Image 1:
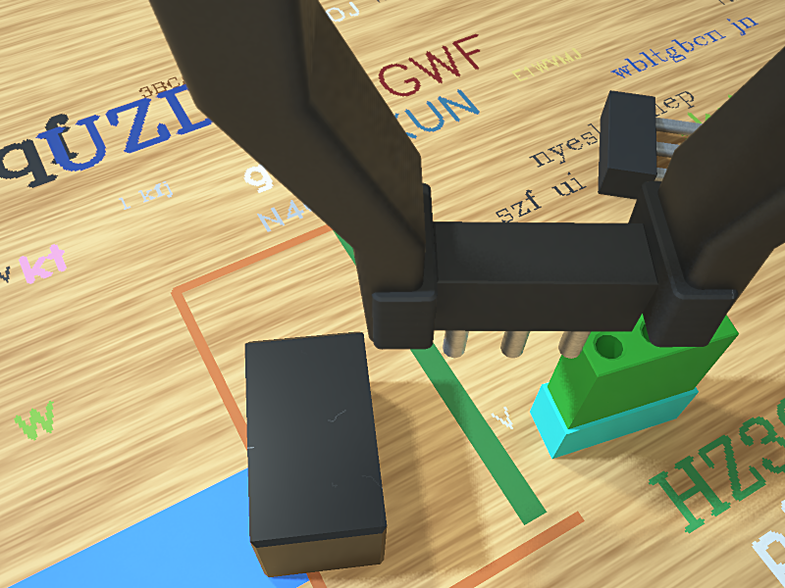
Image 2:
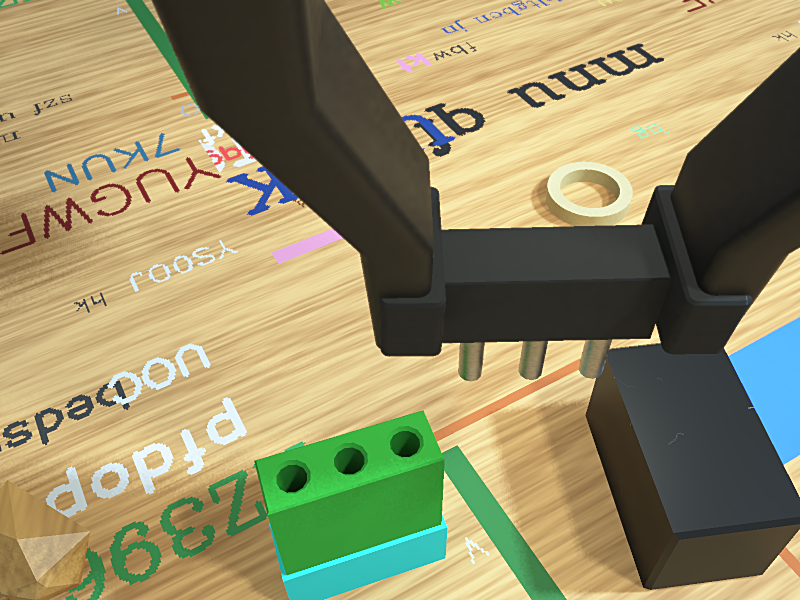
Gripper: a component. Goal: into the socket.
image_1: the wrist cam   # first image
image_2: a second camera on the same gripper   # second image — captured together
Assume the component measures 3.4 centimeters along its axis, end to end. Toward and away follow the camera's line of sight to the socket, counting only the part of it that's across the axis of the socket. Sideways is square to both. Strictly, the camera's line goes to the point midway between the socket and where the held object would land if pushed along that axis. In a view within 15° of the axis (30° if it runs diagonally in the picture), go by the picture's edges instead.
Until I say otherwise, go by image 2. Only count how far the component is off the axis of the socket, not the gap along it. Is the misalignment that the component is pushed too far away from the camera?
Yes
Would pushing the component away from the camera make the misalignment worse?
Yes
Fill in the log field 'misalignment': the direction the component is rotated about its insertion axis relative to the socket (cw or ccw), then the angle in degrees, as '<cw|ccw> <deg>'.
cw 18
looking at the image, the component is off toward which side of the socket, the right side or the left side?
the right side
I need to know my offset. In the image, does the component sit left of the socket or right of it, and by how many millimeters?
Right of it, 35.7 mm
